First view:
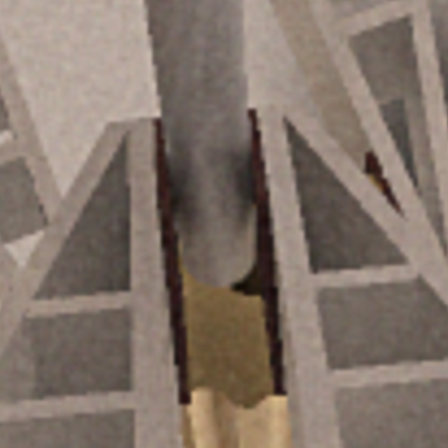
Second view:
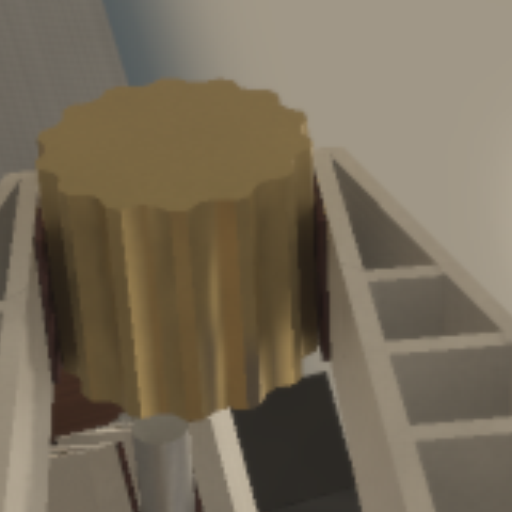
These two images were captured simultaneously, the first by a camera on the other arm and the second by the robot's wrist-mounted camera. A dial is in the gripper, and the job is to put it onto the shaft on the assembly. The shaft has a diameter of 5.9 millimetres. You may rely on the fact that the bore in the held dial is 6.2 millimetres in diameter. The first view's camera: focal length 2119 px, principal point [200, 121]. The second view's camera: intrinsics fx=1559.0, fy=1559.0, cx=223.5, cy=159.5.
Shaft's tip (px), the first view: [218, 251]
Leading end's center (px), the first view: [254, 262]
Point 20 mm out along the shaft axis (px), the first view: [225, 326]
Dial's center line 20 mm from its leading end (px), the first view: [258, 332]
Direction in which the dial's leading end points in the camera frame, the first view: [-0.04, -0.39, -0.92]
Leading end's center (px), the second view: [189, 339]
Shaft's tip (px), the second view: [160, 425]
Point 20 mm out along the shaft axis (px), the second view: [144, 263]
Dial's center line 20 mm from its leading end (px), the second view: [175, 162]
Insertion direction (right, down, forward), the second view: [0.05, 0.87, 0.49]
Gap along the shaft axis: 12.0 mm
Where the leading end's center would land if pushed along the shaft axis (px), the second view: [196, 435]
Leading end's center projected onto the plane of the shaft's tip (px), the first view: [252, 212]
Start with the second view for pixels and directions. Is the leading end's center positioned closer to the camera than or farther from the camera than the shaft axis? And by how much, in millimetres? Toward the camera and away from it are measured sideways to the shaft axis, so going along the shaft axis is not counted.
Closer, 2.1 mm
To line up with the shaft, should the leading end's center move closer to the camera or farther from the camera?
Farther
